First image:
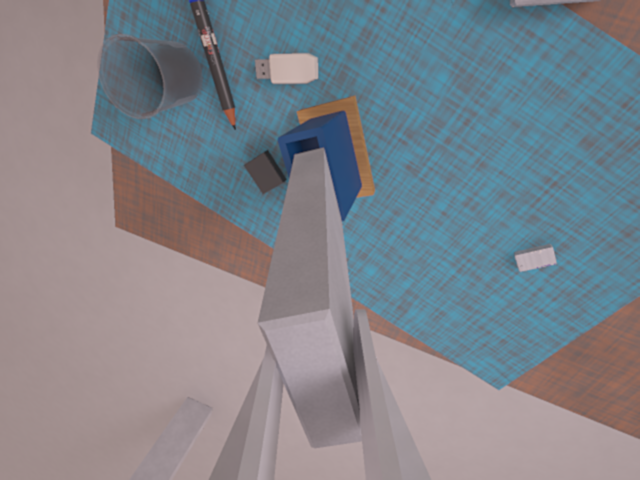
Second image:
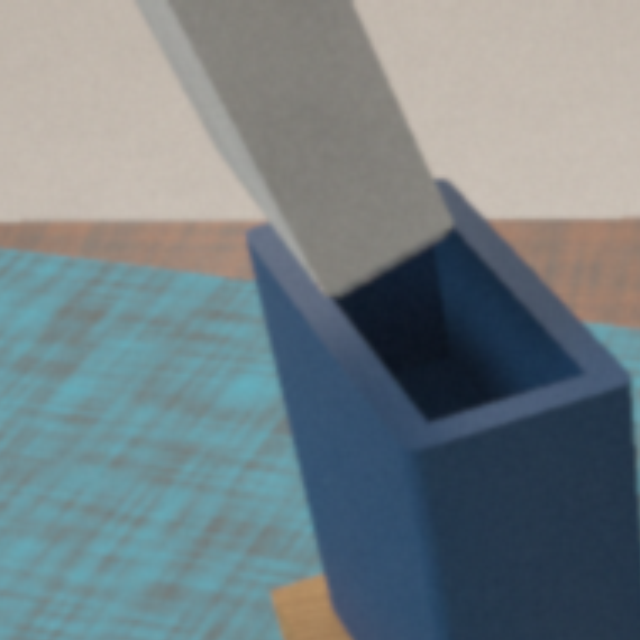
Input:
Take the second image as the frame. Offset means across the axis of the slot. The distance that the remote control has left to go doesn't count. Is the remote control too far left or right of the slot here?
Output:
left

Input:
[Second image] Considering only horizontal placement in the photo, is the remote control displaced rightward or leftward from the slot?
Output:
It's displaced leftward.

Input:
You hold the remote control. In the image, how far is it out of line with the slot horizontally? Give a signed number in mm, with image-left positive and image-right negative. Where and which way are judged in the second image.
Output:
+8.6 mm

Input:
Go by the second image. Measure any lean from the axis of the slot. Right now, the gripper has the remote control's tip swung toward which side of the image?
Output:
Right

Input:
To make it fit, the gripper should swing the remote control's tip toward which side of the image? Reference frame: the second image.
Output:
Left

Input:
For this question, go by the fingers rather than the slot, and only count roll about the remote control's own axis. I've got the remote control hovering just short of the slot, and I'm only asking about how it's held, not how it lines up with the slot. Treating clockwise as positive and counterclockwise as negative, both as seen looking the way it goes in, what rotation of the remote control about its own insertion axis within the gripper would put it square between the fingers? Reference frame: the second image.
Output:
14°

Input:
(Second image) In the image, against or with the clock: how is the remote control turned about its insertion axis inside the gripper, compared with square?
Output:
against the clock

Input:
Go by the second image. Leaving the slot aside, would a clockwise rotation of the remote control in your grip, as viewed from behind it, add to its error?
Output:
No

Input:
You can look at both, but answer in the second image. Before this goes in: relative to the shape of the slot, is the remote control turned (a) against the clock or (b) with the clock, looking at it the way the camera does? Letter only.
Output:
b

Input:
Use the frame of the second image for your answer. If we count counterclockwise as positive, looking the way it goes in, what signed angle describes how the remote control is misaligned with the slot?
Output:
-2°
